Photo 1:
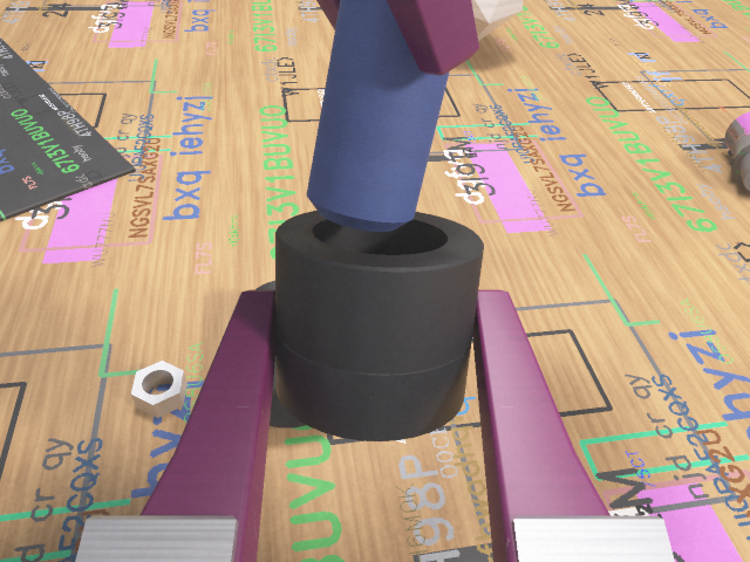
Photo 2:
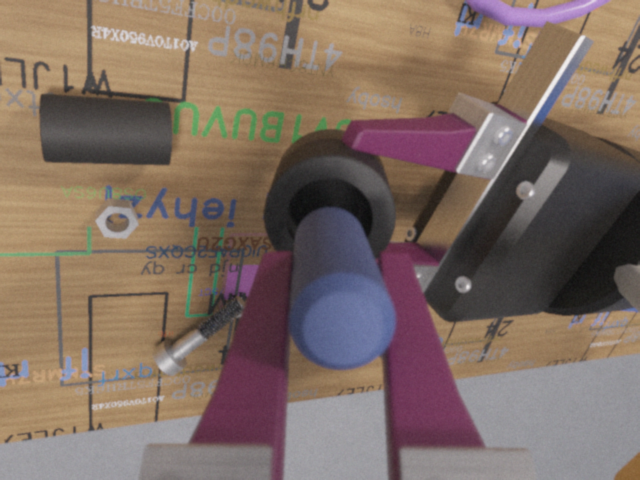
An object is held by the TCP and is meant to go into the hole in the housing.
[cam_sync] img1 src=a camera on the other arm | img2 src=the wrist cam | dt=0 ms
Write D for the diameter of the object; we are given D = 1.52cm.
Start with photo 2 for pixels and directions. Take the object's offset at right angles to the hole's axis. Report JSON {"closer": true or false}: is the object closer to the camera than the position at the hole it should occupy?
{"closer": false}

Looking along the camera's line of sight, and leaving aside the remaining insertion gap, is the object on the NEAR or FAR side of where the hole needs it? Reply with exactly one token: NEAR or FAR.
FAR

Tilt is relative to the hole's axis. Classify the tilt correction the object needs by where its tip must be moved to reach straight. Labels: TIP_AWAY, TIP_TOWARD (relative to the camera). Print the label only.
TIP_TOWARD

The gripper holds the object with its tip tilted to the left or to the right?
The tip is tilted to the left.

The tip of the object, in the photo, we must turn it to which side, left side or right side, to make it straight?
right

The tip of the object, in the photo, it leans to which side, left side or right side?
left
